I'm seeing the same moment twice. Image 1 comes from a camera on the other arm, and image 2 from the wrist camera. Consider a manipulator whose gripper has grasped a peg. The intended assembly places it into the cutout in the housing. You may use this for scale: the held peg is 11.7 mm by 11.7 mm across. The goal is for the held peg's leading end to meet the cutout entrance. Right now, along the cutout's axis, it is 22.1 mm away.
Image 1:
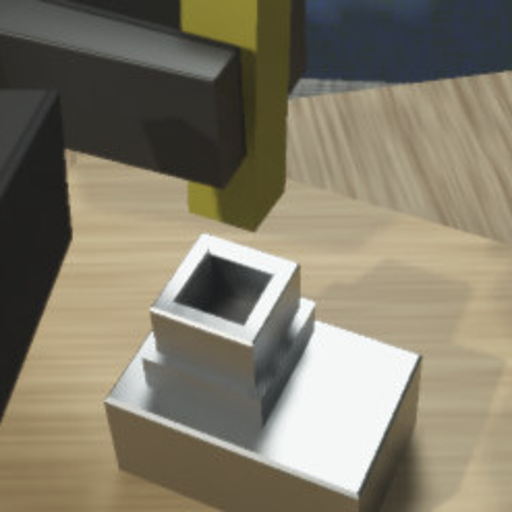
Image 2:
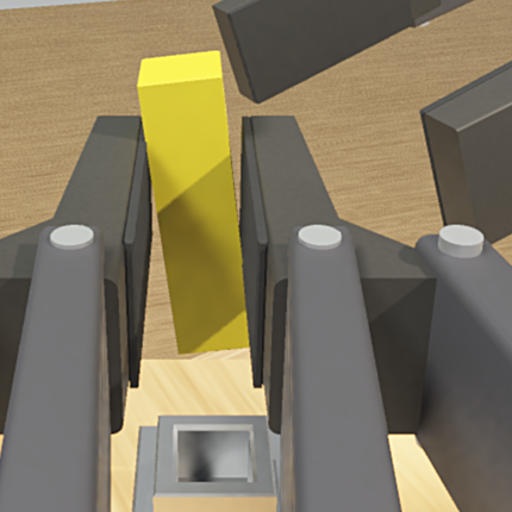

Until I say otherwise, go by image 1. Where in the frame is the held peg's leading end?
(237, 202)
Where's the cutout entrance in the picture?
(225, 285)
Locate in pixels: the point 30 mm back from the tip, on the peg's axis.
(237, 43)
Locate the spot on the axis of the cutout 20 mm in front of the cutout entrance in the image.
(218, 205)
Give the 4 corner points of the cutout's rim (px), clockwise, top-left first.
(210, 250), (273, 271), (242, 322), (177, 299)
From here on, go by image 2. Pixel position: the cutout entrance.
(213, 452)
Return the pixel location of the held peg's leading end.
(214, 330)
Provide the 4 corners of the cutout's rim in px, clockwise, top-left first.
(177, 427), (249, 427), (253, 478), (176, 478)
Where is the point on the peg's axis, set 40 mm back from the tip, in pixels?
(184, 103)
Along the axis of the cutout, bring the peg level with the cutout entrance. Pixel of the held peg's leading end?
(213, 437)
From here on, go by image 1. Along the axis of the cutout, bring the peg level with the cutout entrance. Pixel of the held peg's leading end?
(244, 291)
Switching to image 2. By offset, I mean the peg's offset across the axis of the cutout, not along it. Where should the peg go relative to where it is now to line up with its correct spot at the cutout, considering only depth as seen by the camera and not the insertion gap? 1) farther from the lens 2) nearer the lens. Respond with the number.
2
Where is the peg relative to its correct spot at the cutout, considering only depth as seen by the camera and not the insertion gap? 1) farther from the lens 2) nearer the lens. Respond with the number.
1
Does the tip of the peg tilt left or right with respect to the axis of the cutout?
Right
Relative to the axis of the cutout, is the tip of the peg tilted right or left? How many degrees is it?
Right, 7°
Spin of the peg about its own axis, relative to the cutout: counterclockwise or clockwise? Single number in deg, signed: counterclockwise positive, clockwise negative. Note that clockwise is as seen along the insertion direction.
0
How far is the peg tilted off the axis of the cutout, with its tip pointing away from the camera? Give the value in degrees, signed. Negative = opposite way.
0
